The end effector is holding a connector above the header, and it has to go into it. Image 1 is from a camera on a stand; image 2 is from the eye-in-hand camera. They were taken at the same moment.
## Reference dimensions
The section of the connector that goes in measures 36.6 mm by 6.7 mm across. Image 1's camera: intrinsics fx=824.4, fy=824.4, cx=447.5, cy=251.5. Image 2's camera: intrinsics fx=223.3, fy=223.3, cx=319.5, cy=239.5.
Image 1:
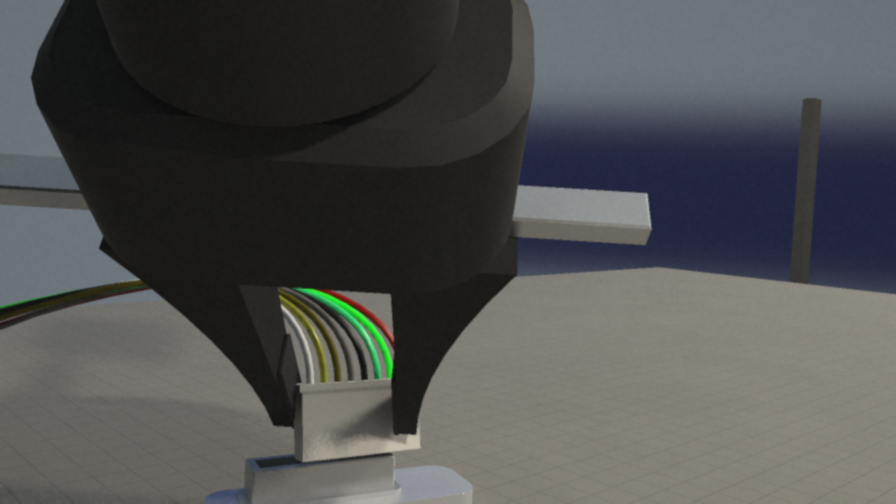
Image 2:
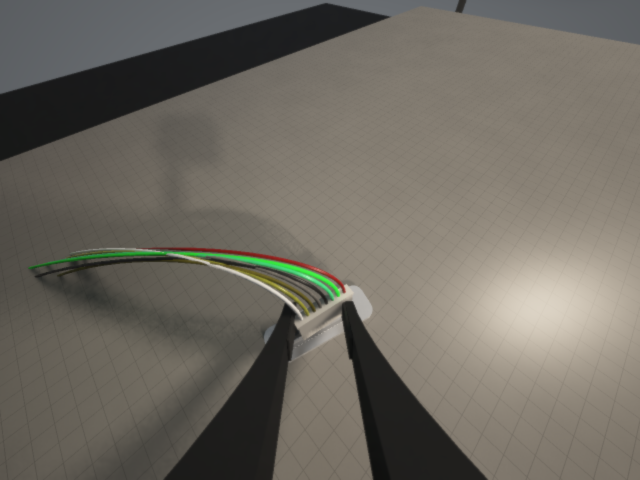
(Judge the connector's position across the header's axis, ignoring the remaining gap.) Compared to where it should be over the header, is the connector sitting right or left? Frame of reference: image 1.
right
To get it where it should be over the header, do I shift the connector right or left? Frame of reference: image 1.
left
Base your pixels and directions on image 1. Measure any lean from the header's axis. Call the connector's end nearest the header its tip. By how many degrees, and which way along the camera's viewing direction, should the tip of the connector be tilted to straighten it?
9° away from the camera
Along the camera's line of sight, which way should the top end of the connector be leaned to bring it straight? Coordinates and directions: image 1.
Toward the camera
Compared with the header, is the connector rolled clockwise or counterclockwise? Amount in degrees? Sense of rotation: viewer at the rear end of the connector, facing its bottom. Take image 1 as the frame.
5 deg counterclockwise
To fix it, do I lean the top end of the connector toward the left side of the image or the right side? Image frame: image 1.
Right side
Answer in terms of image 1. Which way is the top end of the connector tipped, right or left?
It's tipped left.
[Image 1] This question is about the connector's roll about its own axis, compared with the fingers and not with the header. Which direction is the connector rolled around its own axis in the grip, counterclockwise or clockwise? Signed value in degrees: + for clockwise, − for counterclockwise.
-31
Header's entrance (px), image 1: (321, 457)
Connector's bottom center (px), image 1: (359, 453)
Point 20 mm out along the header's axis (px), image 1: (323, 388)
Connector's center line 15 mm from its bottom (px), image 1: (358, 401)
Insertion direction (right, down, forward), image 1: [-0.04, 1.00, 0.08]
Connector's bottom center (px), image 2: (326, 320)
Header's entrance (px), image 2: (309, 321)
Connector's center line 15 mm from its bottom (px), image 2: (324, 309)
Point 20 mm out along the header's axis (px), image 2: (307, 313)
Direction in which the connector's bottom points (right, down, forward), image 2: [0.09, 0.67, 0.73]
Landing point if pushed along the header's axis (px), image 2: (326, 320)
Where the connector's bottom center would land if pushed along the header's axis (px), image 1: (358, 457)
